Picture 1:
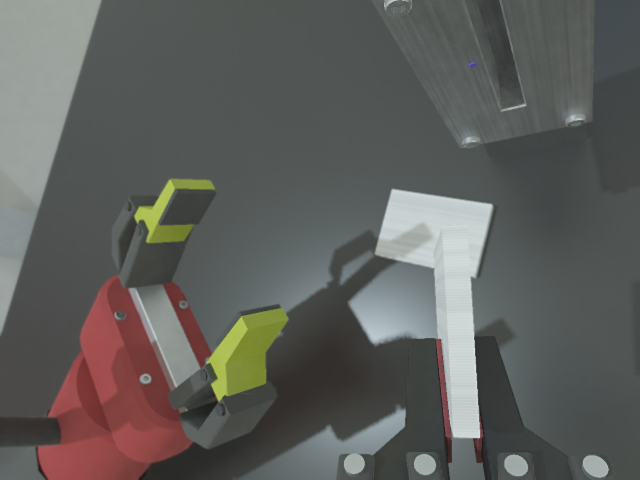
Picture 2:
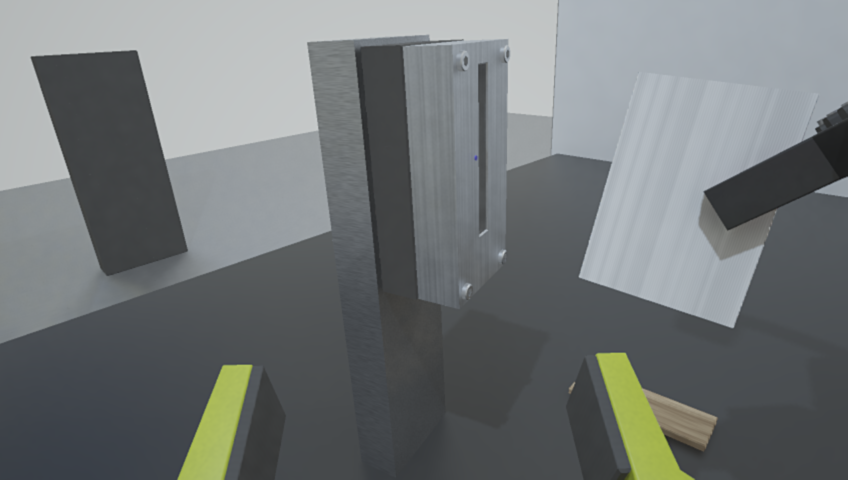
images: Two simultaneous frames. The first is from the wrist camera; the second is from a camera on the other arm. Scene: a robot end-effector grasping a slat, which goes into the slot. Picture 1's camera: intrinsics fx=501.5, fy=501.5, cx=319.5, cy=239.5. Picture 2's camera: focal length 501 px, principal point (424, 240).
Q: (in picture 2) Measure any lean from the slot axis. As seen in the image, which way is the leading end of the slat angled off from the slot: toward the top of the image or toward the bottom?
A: top
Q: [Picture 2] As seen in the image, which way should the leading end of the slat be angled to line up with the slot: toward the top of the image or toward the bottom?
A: bottom
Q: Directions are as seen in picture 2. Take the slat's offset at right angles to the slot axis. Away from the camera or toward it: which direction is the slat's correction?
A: Away from the camera.
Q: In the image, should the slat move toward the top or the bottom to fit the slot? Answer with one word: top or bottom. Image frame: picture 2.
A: top
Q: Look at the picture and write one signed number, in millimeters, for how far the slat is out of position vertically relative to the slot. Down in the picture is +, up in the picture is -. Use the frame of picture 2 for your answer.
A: +4.9 mm
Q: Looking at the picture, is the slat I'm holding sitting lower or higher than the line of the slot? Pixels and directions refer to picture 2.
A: lower
